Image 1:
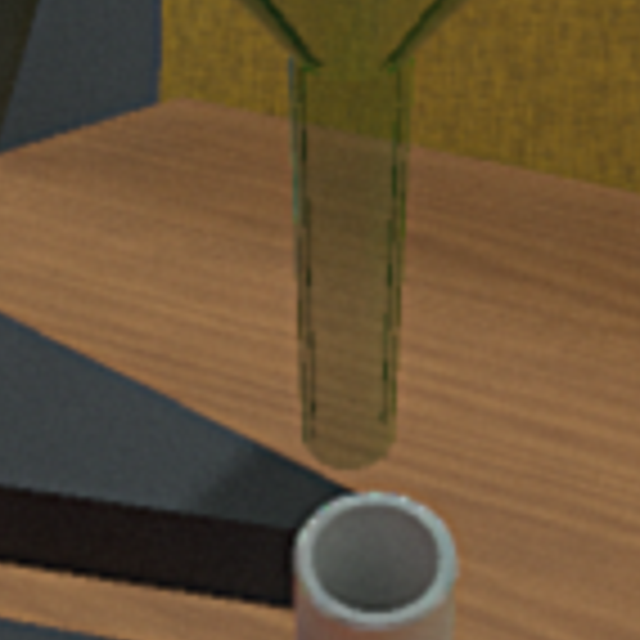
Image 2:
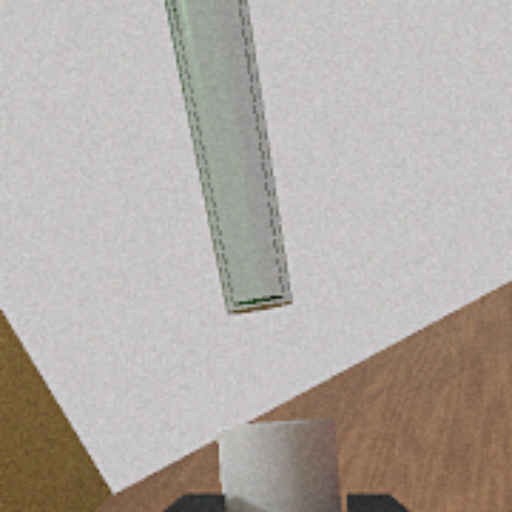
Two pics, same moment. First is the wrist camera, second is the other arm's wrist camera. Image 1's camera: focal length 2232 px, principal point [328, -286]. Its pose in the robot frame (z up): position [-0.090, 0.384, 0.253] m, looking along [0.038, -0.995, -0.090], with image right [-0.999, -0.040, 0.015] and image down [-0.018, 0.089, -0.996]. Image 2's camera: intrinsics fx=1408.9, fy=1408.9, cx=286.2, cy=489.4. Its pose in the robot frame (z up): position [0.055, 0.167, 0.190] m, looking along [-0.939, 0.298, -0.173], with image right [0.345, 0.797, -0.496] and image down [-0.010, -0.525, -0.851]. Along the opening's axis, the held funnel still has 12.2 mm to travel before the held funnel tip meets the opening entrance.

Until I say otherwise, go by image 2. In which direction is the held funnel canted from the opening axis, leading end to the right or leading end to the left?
Right
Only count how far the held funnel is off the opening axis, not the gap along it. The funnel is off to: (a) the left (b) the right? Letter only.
a
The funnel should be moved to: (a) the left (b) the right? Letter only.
b
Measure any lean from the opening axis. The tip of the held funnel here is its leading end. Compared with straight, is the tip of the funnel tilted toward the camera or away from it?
The tip is tilted 2° away from the camera.
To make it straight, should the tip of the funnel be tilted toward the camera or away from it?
The tip should be tilted 2° toward the camera.
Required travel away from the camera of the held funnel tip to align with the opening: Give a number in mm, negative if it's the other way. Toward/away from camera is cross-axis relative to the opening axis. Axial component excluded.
+2.6
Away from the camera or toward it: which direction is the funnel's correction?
Away from the camera.
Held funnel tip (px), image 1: [348, 435]
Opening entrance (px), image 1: [375, 557]
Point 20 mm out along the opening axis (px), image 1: [377, 385]
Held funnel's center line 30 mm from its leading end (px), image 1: [350, 117]
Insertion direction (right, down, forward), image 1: [0.01, 0.84, 0.54]
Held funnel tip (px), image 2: [259, 308]
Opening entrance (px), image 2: [276, 423]
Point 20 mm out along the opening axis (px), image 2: [262, 237]
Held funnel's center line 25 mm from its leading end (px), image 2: [218, 72]
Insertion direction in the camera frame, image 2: [0.07, 1.00, 0.02]
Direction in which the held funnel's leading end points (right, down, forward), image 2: [0.17, 0.98, 0.05]
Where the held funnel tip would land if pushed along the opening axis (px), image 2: [268, 423]
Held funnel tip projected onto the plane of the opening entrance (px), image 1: [348, 537]
